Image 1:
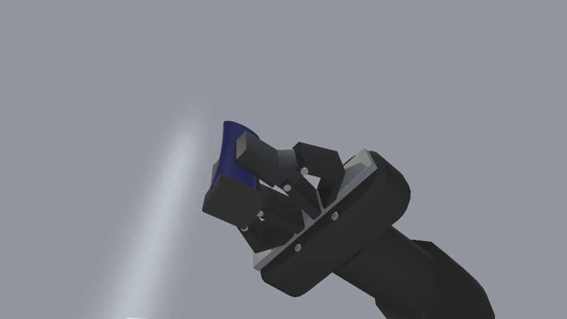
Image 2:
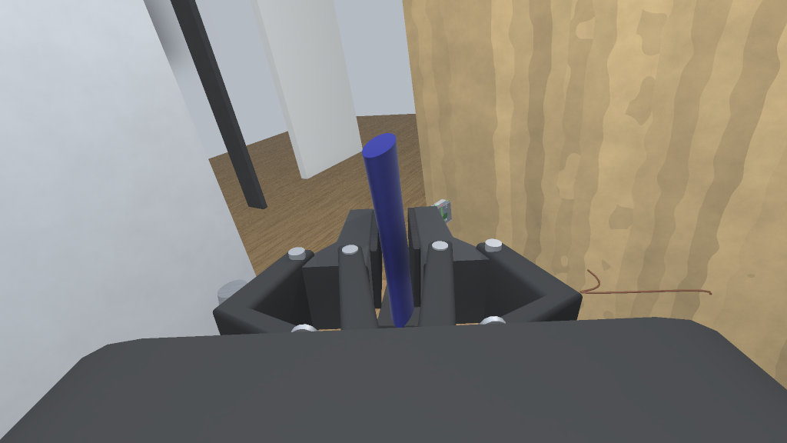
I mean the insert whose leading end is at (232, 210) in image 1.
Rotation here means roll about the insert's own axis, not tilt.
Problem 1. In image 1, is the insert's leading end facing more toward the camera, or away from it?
toward
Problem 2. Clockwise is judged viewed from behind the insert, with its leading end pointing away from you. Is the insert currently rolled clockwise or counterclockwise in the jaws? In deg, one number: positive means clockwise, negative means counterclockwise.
9
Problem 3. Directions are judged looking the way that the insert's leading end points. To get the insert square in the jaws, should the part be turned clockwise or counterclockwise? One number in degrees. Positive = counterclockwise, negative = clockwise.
9
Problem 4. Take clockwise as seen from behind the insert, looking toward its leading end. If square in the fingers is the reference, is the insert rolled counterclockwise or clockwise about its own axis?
clockwise
